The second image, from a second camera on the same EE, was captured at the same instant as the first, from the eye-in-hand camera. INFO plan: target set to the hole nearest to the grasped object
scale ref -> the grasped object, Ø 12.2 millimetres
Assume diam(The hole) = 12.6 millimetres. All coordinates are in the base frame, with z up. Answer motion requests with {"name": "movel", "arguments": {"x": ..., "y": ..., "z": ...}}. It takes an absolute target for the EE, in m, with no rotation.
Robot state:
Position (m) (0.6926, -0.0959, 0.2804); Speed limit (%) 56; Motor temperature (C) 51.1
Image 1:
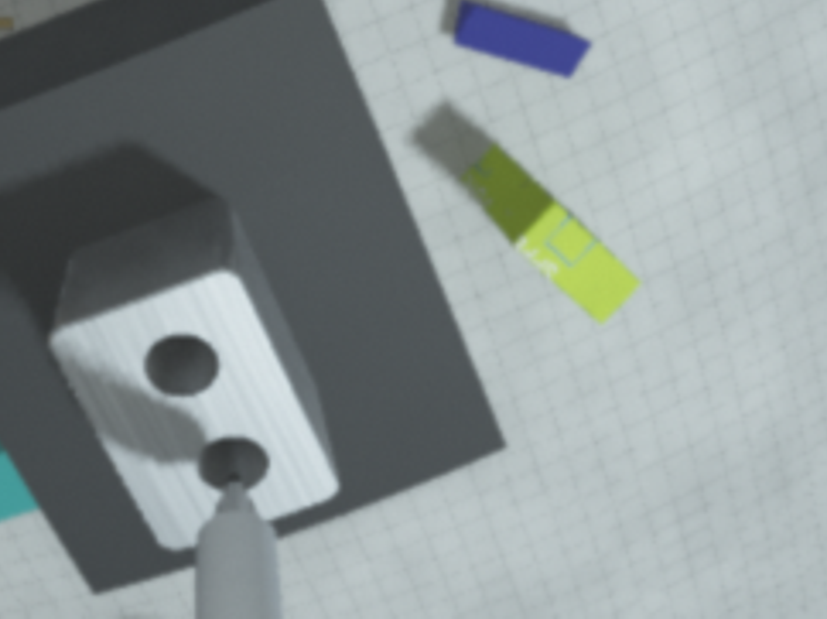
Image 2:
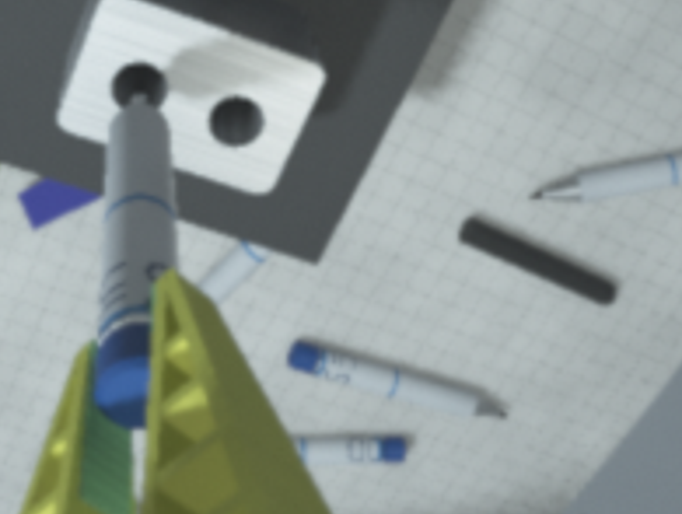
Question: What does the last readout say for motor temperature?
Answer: 51.1 C
